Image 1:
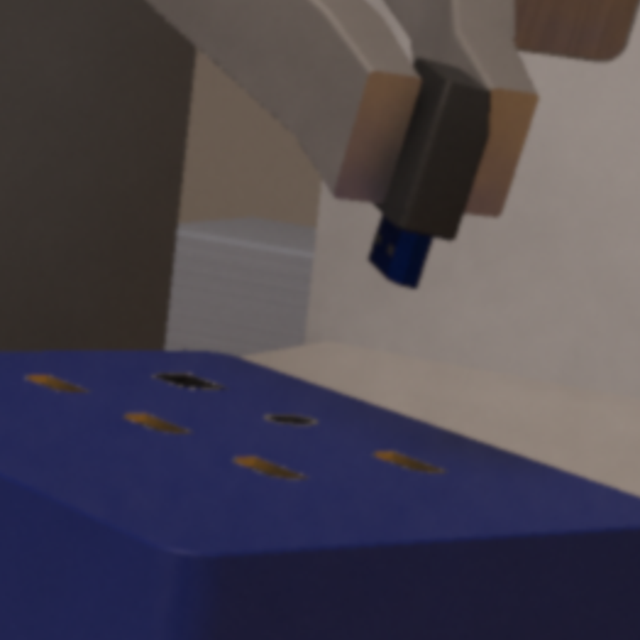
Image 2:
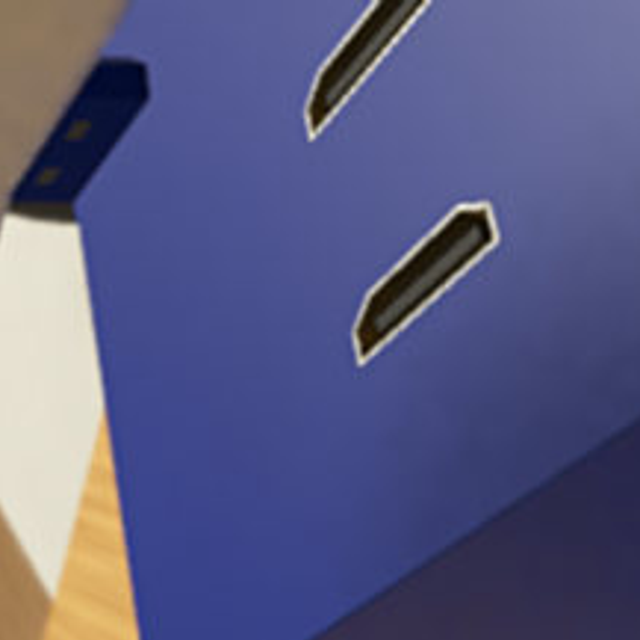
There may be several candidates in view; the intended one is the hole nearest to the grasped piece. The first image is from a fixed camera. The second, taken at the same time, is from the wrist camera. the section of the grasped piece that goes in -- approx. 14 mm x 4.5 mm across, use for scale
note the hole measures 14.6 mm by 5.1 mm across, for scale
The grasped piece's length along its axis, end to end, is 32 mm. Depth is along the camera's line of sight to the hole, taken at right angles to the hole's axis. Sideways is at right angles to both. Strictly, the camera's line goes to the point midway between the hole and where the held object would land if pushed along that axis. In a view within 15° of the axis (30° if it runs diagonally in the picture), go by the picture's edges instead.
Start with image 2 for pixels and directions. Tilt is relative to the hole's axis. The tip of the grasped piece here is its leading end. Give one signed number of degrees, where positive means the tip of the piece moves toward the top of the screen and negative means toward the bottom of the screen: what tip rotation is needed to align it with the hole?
-12
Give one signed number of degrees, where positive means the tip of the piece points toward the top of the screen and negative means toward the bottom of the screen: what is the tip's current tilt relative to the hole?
12
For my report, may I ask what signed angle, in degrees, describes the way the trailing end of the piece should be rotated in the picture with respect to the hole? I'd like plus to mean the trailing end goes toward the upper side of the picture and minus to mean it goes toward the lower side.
+12°
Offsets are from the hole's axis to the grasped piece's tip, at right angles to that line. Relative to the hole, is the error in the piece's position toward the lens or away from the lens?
Away from the lens
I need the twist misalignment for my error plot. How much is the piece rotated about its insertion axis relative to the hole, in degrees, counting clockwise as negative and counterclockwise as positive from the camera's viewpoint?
-16°
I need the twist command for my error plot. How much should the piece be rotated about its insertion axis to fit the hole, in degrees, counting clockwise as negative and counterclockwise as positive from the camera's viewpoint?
16°
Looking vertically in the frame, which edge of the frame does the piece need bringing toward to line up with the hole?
The bottom edge
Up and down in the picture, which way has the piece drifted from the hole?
Up
